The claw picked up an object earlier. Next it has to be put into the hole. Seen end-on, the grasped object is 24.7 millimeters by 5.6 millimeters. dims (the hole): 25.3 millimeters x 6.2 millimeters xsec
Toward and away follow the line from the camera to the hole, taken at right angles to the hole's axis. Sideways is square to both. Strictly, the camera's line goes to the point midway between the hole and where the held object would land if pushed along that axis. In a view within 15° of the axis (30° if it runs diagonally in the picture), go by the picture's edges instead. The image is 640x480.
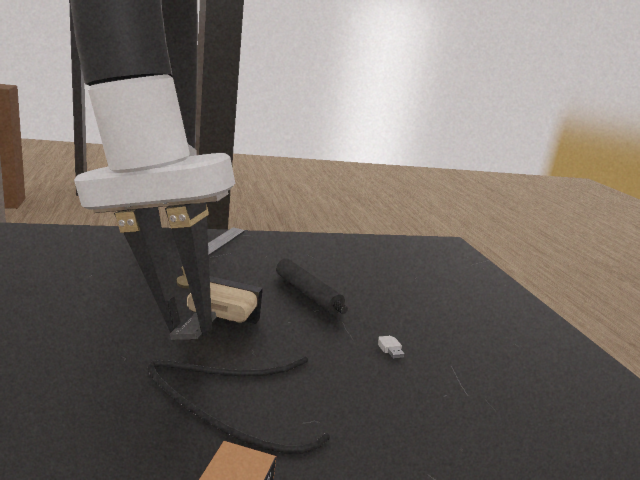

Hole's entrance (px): (215, 306)
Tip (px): (203, 314)
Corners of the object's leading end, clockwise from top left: (191, 312), (215, 311), (216, 316), (192, 317)
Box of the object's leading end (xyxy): [191, 311, 216, 317]
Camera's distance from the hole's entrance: 53.8 cm
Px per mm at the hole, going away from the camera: 0.9
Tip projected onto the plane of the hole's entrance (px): (211, 306)
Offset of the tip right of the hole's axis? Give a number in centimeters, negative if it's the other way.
-0.26
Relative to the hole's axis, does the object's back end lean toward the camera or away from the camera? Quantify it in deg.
Toward, 1°
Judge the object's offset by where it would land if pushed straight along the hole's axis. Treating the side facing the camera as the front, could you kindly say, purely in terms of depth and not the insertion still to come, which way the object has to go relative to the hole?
Toward the front
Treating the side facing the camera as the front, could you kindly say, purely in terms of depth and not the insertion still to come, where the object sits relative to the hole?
Behind it
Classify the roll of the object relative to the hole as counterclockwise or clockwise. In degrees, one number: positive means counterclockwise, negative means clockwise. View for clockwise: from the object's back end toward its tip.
+16
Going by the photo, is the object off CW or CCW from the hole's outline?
It's off 16° CCW.
